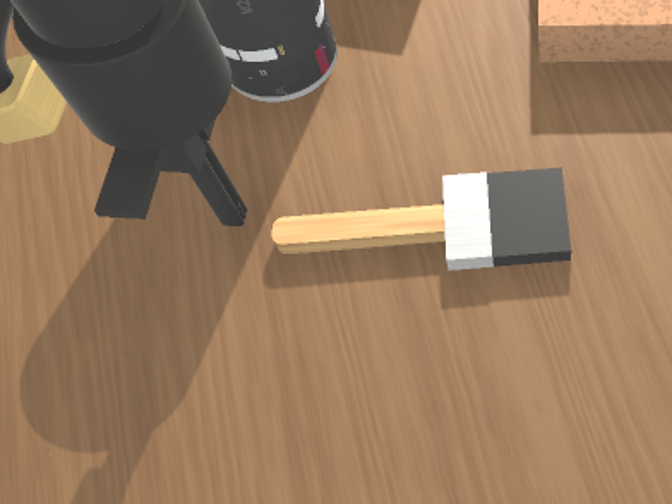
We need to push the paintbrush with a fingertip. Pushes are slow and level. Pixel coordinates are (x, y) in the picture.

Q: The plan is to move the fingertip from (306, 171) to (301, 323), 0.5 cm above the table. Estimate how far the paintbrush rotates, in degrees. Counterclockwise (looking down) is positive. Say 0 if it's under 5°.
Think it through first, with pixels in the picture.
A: In the picture, it goes mostly down.
The center of mass is at (455, 221).
The push's line passes left of the center of mass.
Pushing down, left of the center of mass, turns it counterclockwise.
Answer: 34
